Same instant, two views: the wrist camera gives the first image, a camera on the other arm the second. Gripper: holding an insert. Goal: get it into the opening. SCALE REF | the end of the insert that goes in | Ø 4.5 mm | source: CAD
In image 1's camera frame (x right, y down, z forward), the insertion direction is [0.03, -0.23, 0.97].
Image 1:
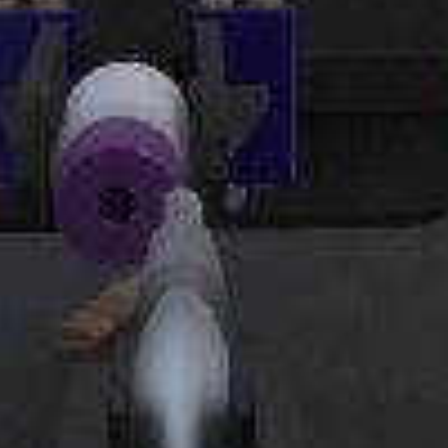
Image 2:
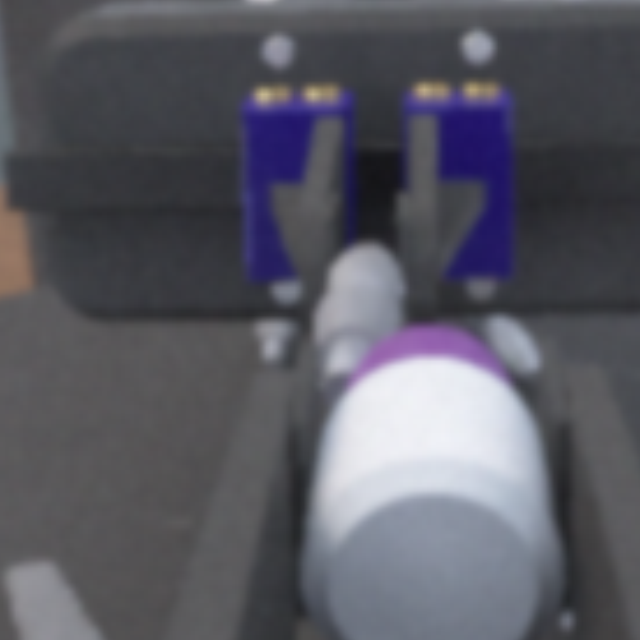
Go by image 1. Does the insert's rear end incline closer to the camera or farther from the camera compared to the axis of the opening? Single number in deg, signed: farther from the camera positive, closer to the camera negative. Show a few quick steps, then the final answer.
If it were straight, the insert would be seen about 17° from end-on
It's seen about 20° from end-on
Its rear end leans 20 - 17 = 3° farther from the camera, so its leading end points closer to the camera
Answer: 3
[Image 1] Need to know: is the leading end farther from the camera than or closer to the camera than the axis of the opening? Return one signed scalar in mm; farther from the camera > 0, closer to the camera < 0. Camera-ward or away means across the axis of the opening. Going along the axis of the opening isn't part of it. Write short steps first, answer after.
Image 1: leading end at [182, 205], opening at [116, 206]
Image 2: leading end at [345, 391], opening at [429, 404]
Let g be the gap along the axis, d the offset away from image 1's camera, and s the offset to the right in image 1
s ≈ 7.7 mm
In image 1 it looks -1.0 mm out along the axis: 0.29 g + 0.95 d - 0.06 s = -1.0
In image 2 it looks 1.3 mm out along the axis: 0.3 g - 0.95 d - 0.06 s = 1.3
Solving: g = 2.1 mm, d = -1.2 mm
Answer: -1.2
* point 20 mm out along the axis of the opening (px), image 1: [110, 259]
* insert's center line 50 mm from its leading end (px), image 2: [364, 290]
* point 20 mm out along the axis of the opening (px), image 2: [428, 346]
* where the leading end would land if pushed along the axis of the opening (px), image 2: [344, 398]
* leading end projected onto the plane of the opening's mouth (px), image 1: [181, 200]
